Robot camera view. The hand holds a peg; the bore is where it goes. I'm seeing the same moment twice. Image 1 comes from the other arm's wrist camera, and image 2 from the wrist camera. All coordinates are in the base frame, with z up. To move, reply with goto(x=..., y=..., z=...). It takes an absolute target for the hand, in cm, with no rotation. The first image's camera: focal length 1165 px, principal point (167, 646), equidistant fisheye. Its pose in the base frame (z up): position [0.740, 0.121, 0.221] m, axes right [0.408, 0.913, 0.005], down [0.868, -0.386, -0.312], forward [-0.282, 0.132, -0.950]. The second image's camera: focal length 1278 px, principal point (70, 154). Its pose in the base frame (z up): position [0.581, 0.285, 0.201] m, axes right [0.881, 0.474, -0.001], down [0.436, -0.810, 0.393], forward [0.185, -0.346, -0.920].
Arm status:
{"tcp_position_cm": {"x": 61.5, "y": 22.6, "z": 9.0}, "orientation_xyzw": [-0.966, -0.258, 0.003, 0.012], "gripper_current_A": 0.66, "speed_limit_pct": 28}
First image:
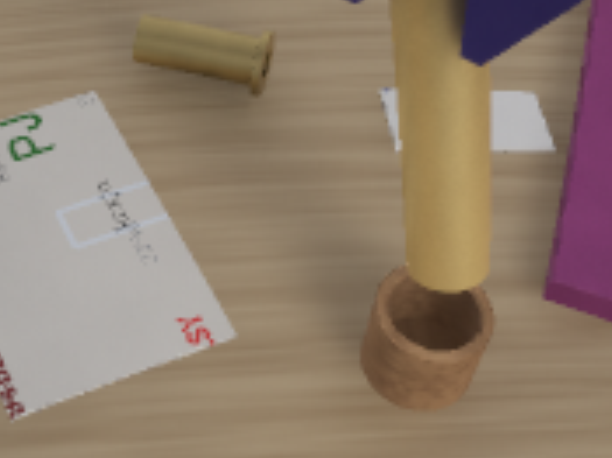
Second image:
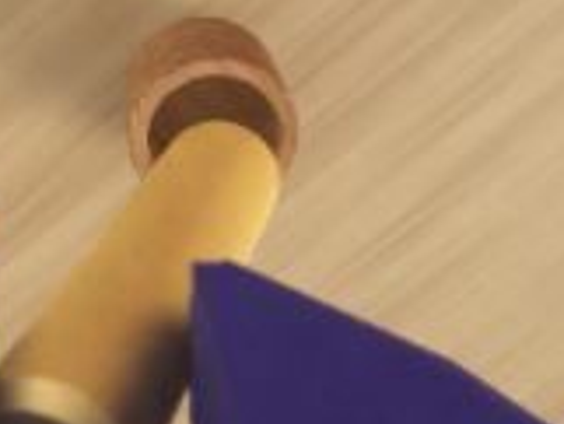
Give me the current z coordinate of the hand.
9.0 cm

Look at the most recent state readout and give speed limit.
28%

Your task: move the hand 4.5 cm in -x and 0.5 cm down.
goto(x=57.0, y=22.6, z=8.5)
